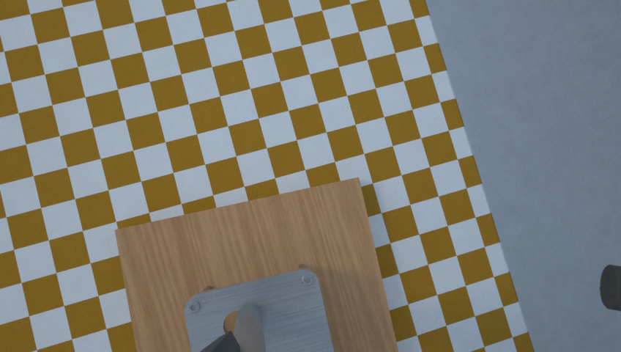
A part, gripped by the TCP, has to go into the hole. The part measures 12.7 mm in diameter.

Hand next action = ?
Tilt the part's tail end 3 deg to the left and 3 deg away from the viewer, pivoting on its tip. Shift the part 4.6 mm to the left and 5.6 mm away from the viewer. Then guide it straight in.
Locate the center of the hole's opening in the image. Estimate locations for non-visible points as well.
(237, 325)
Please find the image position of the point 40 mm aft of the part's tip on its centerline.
(248, 341)
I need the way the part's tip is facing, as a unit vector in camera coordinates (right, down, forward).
[-0.15, 0.12, 0.98]
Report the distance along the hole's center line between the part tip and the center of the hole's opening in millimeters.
1.8 mm
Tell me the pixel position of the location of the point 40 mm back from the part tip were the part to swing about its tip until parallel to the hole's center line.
(241, 345)
